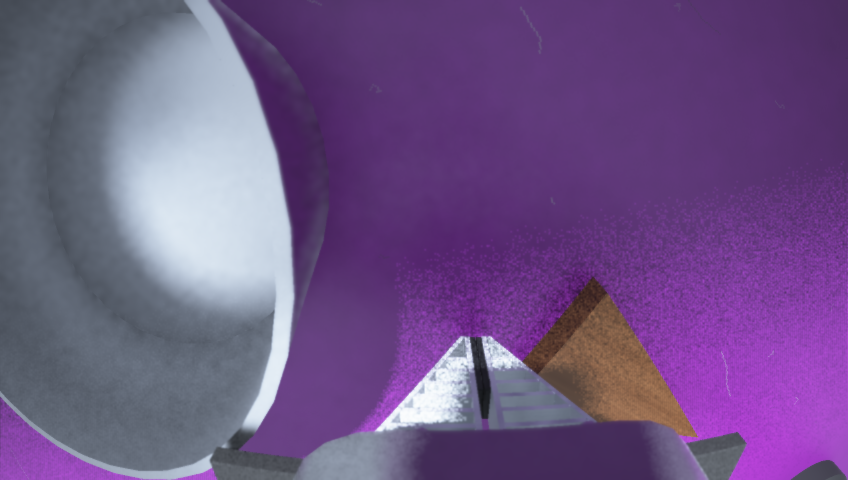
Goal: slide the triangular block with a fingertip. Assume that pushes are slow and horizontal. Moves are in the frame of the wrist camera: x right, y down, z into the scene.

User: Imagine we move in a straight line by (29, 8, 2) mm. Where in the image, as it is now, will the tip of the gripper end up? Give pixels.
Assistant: (550, 368)

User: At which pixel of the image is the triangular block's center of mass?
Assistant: (608, 377)

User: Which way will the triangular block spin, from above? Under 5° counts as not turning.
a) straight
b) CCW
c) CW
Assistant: a
